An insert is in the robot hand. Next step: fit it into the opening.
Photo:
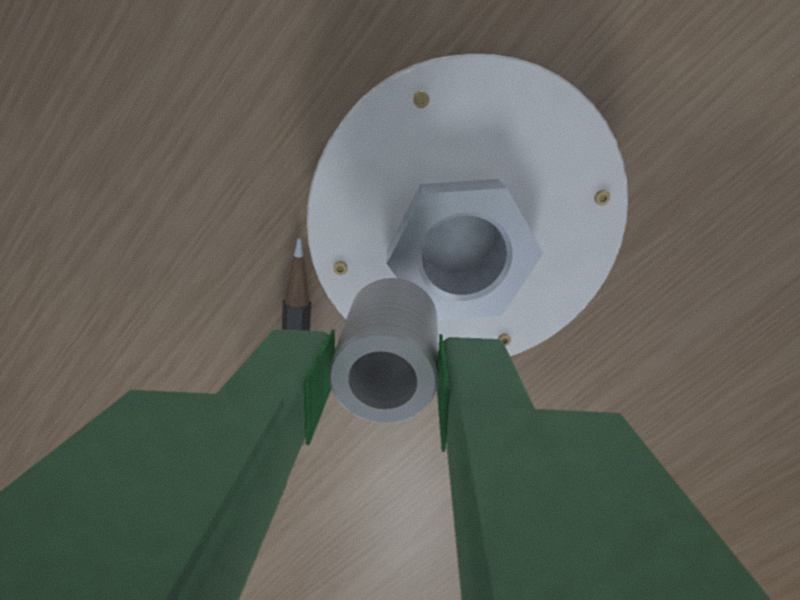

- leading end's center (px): (393, 318)
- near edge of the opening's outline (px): (459, 217)
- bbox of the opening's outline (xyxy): [422, 217, 507, 297]
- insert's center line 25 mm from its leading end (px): (384, 371)
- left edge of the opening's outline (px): (422, 266)
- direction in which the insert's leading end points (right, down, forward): [0.07, -0.42, 0.90]
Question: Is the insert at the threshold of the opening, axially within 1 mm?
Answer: no
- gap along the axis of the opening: 12.4 mm
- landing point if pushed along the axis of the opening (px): (392, 298)
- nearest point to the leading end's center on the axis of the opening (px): (472, 276)
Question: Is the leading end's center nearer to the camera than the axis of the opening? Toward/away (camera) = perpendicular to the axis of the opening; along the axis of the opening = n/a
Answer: no
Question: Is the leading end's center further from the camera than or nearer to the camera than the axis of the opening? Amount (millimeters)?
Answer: further, 7.8 mm
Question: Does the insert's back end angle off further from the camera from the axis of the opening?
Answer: no
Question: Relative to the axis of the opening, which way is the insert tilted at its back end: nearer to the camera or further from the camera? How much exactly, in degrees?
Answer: nearer, 3 degrees
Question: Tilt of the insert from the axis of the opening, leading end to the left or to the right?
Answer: right
